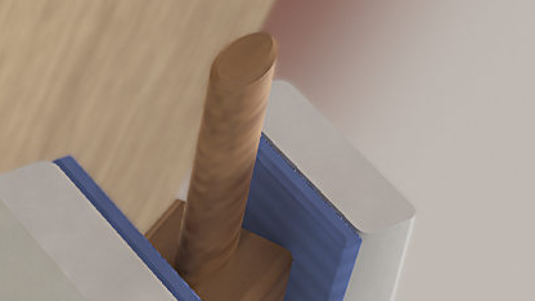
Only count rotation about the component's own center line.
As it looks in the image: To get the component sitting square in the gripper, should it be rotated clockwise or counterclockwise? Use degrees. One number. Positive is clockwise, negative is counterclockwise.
25

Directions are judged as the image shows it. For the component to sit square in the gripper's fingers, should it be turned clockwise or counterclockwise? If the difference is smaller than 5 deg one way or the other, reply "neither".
clockwise
